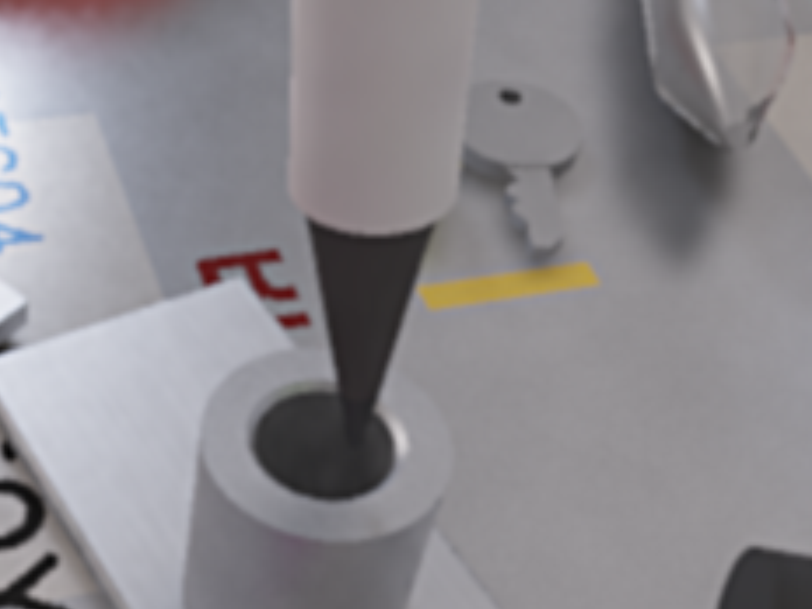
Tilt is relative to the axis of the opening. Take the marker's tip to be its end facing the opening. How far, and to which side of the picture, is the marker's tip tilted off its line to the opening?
7° to the right
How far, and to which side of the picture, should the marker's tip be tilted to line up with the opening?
7° to the left
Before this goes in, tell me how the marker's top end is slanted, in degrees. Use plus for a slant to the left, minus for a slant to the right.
+7°
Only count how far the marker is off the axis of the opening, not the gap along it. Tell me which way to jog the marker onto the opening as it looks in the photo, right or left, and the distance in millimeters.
Left, 3.1 millimeters
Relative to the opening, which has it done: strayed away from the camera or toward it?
toward
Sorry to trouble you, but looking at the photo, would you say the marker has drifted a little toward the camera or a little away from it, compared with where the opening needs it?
toward
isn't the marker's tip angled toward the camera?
yes
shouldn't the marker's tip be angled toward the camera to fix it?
no
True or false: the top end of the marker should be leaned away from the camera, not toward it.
False
